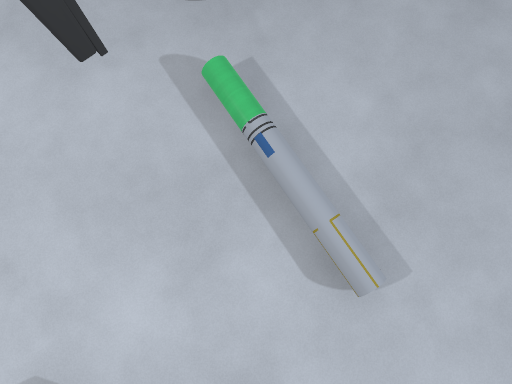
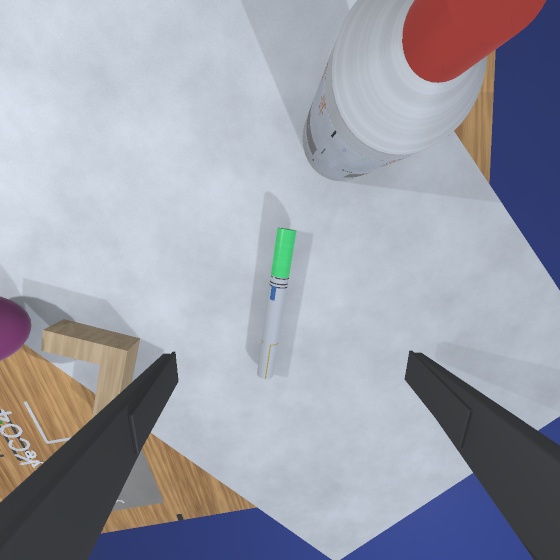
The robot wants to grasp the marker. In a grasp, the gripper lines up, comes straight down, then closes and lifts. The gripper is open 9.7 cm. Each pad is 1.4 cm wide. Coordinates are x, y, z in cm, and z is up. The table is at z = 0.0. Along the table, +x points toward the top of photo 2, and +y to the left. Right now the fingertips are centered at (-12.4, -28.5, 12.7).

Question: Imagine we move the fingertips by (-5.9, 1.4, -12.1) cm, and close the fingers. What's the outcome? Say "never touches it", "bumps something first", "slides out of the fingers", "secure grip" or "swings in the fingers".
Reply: secure grip

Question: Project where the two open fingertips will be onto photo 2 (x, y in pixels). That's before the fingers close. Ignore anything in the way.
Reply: (215, 345) and (317, 344)
